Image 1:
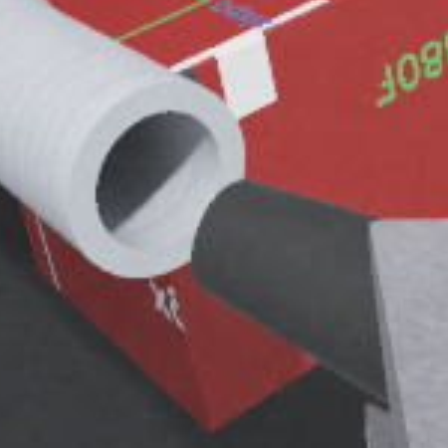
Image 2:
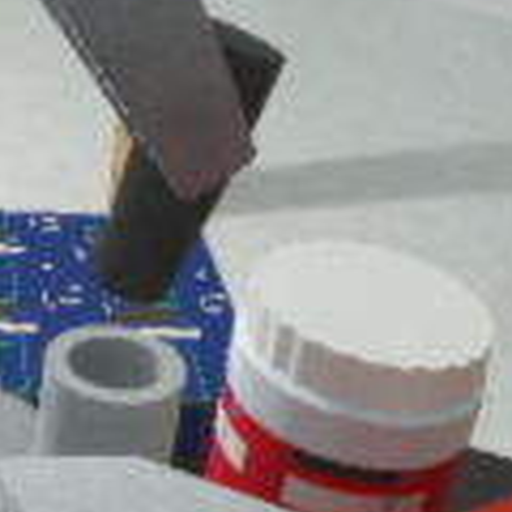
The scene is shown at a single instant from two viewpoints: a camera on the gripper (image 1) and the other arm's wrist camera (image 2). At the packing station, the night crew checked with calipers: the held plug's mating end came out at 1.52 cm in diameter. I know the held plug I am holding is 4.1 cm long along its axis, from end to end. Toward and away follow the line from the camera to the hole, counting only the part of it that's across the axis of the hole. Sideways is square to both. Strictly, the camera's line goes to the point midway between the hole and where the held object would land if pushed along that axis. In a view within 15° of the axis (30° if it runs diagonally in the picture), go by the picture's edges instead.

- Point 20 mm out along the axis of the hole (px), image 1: (263, 250)
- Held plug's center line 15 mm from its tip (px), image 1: (352, 290)
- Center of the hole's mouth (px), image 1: (160, 180)
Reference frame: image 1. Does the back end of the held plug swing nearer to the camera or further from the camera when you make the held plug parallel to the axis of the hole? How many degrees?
Nearer, 13 degrees
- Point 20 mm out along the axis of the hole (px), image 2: (130, 249)
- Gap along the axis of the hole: 15 mm
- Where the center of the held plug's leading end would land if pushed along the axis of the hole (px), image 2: (116, 365)
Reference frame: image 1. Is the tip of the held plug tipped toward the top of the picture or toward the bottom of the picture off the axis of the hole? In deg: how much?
Down, 8 degrees
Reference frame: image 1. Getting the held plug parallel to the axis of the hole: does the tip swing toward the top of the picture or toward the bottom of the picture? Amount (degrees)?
Up, 8 degrees
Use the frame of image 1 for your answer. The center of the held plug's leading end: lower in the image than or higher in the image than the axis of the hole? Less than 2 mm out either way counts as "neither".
neither
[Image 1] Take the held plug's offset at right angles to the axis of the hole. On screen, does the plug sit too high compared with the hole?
No
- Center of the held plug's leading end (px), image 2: (127, 283)
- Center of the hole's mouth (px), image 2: (115, 362)
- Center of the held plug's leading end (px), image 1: (232, 236)
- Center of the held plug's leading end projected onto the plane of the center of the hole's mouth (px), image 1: (159, 186)
